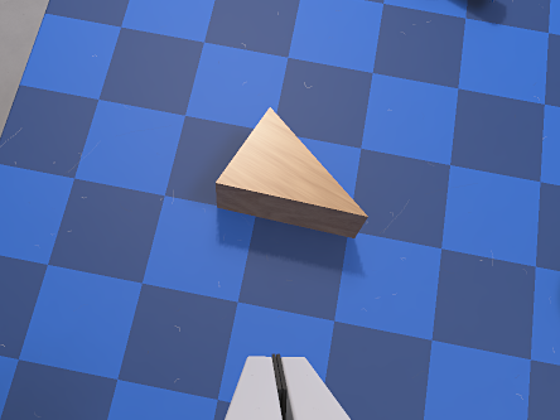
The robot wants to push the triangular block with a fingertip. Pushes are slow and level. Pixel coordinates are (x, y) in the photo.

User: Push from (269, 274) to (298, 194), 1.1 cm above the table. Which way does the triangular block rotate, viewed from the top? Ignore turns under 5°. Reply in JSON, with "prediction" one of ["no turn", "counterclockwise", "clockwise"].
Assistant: {"prediction": "counterclockwise"}
